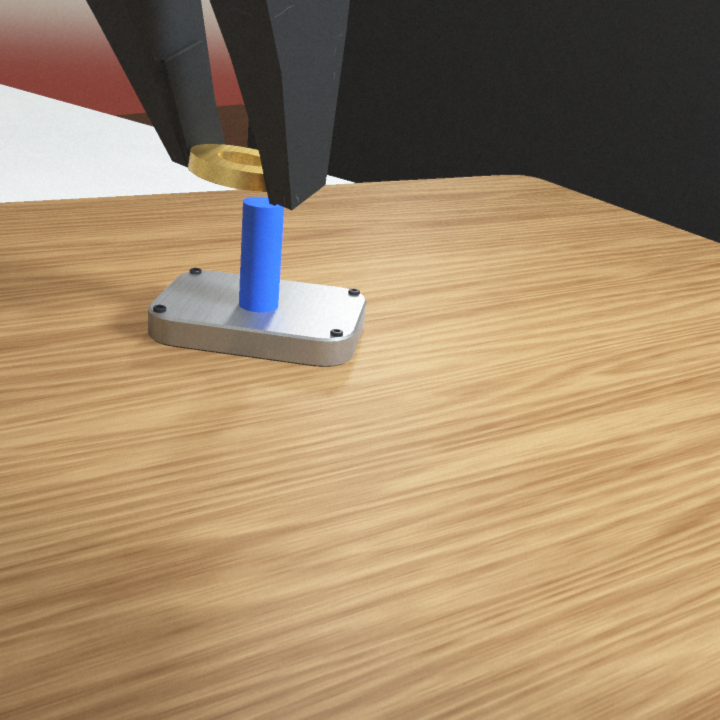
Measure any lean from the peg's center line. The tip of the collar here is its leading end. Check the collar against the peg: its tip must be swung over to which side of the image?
Right
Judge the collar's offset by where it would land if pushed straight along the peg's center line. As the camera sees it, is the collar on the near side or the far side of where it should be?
the near side
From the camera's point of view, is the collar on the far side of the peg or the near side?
The near side
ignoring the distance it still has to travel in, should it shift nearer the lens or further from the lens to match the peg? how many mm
further from the lens, 12.2 mm
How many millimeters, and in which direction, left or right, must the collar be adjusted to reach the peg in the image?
7.4 mm, right
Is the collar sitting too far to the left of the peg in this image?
Yes
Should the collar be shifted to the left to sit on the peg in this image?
No
